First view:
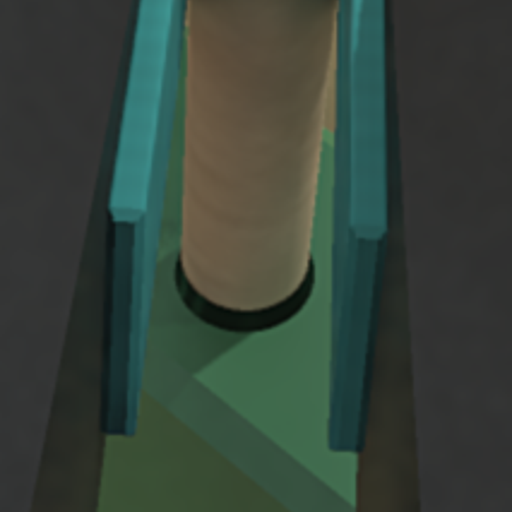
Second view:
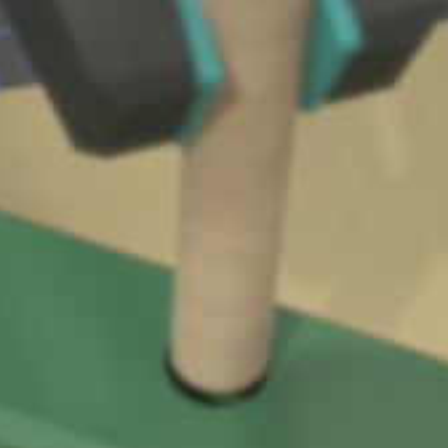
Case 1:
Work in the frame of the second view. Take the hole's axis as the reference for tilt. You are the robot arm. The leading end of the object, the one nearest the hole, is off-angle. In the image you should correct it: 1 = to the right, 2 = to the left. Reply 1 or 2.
2
